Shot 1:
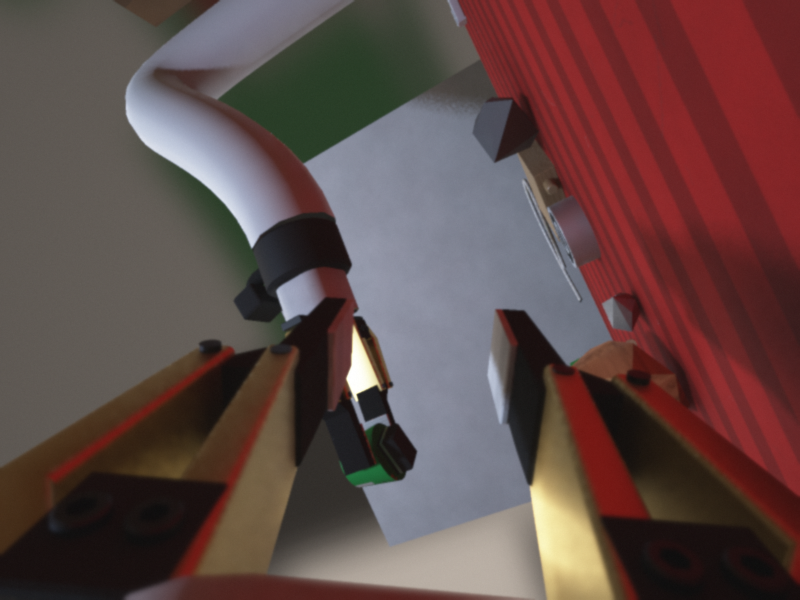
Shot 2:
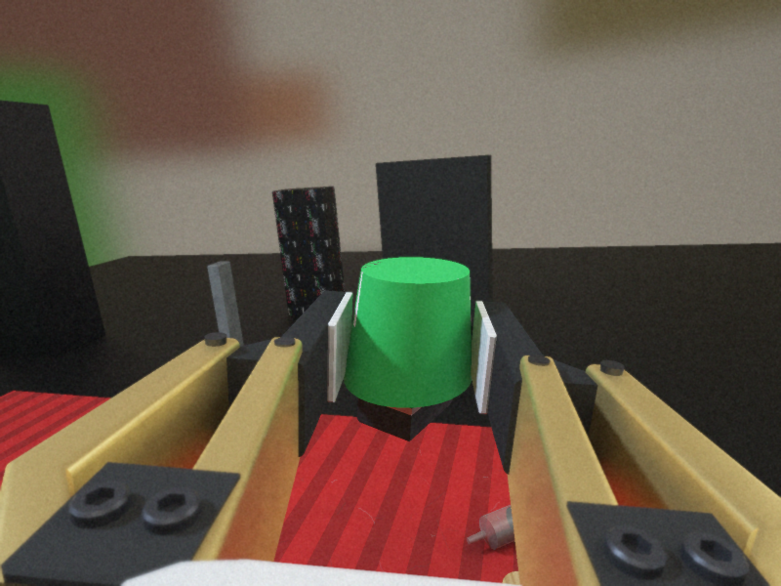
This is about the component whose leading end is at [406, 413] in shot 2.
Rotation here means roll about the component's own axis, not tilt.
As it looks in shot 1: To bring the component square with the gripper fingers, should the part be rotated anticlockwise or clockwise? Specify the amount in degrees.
28° clockwise
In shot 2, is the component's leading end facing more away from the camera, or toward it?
away
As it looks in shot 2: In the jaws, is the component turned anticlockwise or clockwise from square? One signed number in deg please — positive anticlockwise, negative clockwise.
-28
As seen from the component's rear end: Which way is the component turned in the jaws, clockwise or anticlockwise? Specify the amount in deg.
28° clockwise
